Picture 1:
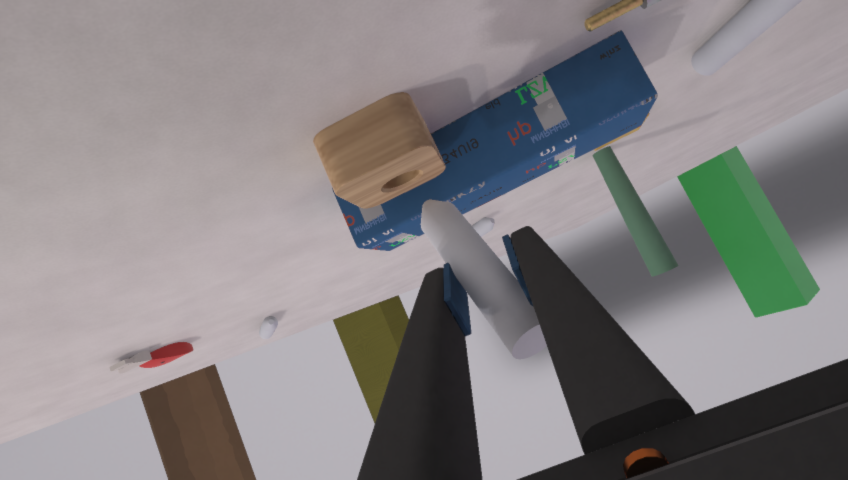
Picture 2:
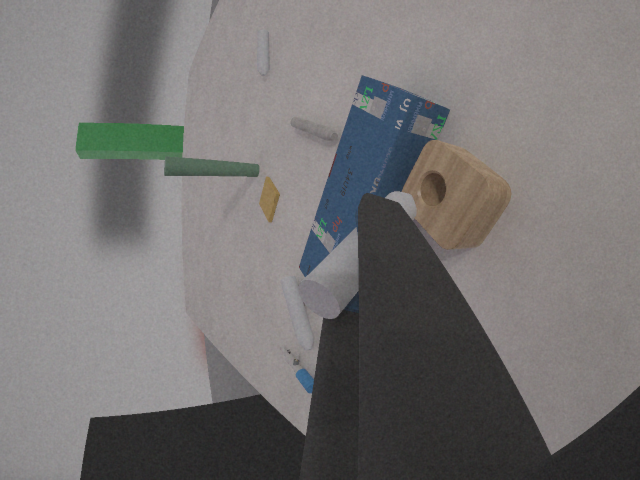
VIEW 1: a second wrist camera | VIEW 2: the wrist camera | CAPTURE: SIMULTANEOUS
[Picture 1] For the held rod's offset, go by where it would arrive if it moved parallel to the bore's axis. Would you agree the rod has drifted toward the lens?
Yes
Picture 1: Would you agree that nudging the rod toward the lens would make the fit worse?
Yes
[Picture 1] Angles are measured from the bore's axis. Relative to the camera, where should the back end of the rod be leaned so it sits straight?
Away from the camera
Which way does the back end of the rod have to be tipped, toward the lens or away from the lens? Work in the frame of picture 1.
Away from the lens
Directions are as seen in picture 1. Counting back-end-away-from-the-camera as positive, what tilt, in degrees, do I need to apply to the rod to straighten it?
33 degrees
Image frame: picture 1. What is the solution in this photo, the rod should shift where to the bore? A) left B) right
A
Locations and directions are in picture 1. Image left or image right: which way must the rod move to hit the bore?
Image left
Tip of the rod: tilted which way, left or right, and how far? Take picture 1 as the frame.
9° to the left
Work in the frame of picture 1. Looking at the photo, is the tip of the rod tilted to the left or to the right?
To the left.
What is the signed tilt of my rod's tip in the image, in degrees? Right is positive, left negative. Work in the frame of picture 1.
-9°
